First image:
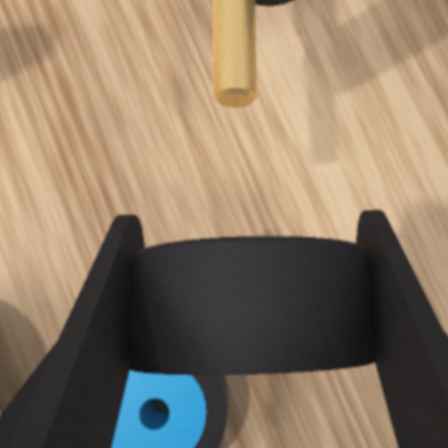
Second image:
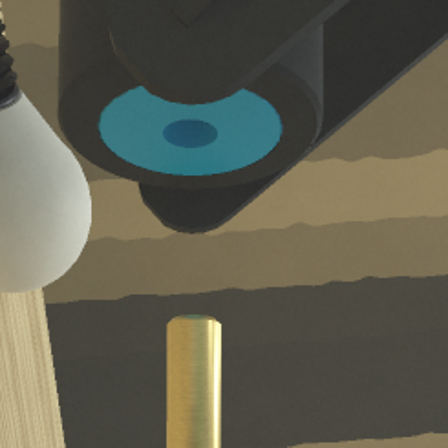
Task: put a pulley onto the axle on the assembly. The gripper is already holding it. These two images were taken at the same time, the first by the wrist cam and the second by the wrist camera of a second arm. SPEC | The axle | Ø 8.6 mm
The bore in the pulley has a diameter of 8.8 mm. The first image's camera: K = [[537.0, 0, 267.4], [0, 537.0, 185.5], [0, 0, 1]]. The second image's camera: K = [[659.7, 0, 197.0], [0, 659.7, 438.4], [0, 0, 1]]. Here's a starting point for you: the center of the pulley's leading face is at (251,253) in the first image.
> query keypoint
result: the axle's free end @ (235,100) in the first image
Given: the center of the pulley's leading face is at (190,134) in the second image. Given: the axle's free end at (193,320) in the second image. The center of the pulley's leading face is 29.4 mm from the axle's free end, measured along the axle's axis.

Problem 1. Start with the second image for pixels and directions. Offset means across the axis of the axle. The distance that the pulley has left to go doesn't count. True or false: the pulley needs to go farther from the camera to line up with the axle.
True
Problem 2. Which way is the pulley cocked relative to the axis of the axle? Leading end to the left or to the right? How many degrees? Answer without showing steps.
0°
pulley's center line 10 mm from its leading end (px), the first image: (252,309)
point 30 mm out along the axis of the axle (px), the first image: (237,256)
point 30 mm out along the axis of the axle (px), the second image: (194,138)
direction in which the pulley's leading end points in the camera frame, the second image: [-0.01, 1.00, -0.06]
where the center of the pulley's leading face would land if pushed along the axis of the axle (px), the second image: (189,316)
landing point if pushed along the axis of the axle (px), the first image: (248,102)
